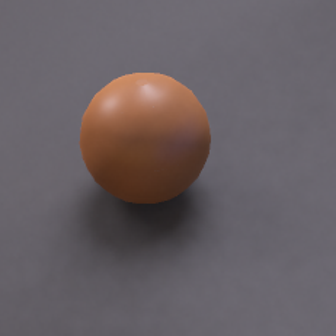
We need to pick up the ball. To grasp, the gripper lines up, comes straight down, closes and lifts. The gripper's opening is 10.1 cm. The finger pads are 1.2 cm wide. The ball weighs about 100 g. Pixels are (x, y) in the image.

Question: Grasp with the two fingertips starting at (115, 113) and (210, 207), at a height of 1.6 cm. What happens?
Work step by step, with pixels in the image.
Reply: Way in: clear.
The fingers overlap it by 5.3 cm from their tips.
Width at the pads: 6.7 cm
Once gripped, the pads press on it about 10° from head-on.
Weight: about 100 g
Center of mass: (145, 138), 1.0 cm horizontally from the middle of where it's gripped
The pads can hold that.
Answer: It's held firmly, and lifts cleanly.
